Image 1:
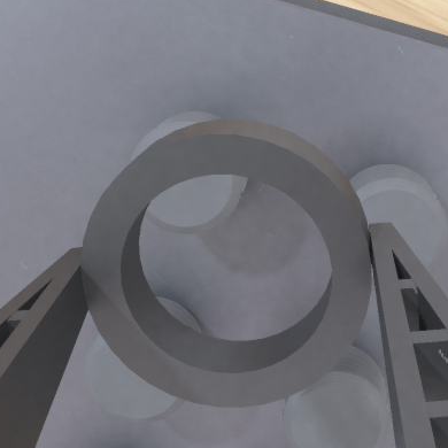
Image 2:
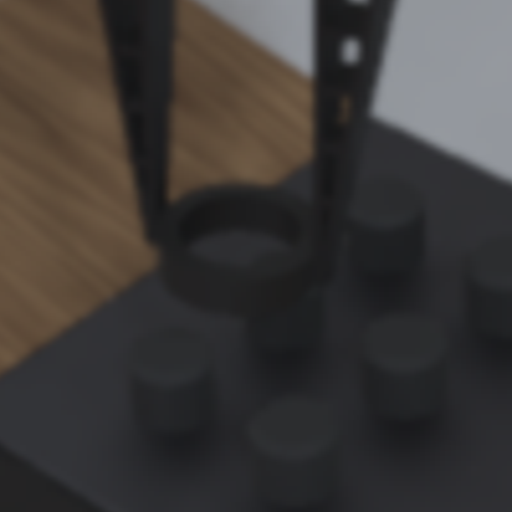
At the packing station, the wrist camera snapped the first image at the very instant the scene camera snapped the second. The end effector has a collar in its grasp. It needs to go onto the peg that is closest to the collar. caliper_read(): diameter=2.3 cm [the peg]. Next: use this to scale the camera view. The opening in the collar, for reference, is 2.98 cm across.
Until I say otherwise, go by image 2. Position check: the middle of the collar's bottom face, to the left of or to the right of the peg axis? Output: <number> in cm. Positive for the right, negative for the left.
-1.14

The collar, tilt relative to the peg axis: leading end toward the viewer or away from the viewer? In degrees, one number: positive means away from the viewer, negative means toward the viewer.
-2

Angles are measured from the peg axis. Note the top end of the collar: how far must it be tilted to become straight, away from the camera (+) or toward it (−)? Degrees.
-2°

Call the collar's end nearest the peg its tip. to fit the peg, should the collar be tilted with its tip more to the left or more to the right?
right

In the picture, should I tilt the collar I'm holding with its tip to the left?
No

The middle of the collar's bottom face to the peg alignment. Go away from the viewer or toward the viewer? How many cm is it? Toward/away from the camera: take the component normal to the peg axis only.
toward, 0.92 cm

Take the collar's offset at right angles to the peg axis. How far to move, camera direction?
9.2 mm toward the camera.
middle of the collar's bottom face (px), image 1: (236, 251)
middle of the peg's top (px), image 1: (184, 180)
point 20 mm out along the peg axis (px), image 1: (166, 202)
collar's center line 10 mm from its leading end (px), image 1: (227, 274)
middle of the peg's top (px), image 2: (293, 421)
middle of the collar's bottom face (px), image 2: (239, 266)
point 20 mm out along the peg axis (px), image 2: (290, 361)
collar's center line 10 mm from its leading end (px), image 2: (239, 233)
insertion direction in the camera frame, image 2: [0.05, 0.81, 0.58]
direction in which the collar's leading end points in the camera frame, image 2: [-0.01, 0.83, 0.55]
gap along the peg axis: 4.34 cm
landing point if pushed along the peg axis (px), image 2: (247, 400)
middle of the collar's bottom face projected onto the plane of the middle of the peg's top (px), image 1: (257, 192)

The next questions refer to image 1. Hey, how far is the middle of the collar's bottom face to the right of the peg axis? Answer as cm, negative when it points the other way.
1.44

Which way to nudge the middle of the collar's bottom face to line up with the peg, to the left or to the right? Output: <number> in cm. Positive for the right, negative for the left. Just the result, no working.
-1.44
